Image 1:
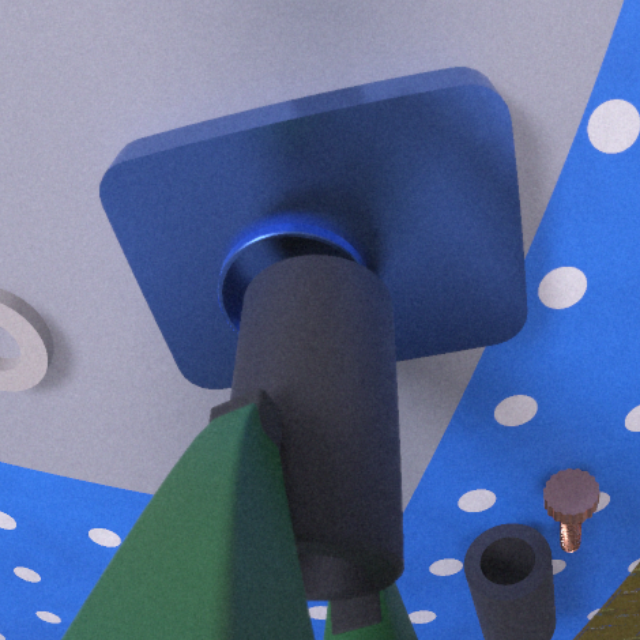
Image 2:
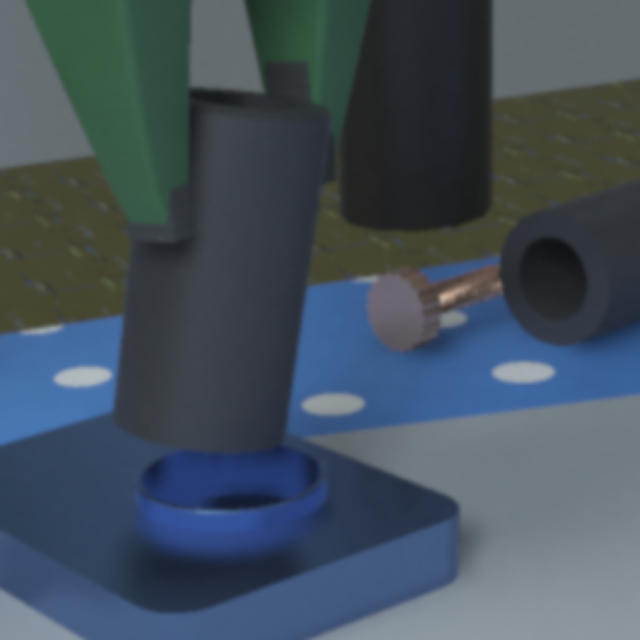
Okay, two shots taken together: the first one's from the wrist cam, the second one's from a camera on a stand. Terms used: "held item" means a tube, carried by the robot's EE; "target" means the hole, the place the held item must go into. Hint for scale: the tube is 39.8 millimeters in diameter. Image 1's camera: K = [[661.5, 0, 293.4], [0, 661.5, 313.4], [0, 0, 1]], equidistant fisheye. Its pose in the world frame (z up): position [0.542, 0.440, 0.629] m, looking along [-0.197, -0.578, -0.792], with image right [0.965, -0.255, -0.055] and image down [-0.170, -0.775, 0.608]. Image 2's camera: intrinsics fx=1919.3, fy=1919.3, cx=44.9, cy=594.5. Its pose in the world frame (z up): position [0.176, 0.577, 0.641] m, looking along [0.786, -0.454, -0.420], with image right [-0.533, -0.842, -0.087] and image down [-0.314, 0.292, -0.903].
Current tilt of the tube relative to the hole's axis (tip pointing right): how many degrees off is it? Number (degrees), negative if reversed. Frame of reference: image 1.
-1

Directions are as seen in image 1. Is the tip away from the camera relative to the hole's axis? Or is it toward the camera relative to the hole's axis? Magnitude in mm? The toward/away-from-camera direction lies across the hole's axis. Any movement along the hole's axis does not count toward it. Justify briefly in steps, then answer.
Image 1: tip at (317, 309), hole at (293, 298)
Image 2: tip at (198, 425), hole at (230, 474)
Let g be the gap along the axis, d the offset away from image 1's camera, and s the offset to the right in image 1
s ≈ 6.8 mm
In image 1 it looks 2.2 mm out along the axis: 0.59 g + 0.8 d - 0.02 s = 2.2
In image 2 it looks 11.5 mm out along the axis: 0.93 g + 0.12 d + 0.35 s = 11.5
Solving: g = 10.4 mm, d = -4.8 mm
Answer: toward, 4.8 mm

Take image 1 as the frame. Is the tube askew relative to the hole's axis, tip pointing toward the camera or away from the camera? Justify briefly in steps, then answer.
If it were straight, the tube would be seen about 37° from end-on
It's seen about 48° from end-on
Its tail end leans 48 - 37 = 11° away from the camera, so its tip points toward the camera
Answer: toward
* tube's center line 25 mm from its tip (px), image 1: (314, 386)
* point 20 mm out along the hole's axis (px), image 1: (289, 344)
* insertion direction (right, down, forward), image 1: [0.05, -0.61, 0.79]
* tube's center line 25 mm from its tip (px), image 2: (212, 318)
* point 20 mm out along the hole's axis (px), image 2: (226, 391)
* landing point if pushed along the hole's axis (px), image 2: (200, 468)
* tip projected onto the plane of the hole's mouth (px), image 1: (318, 286)

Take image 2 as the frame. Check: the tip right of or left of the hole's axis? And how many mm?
left, 6.6 mm
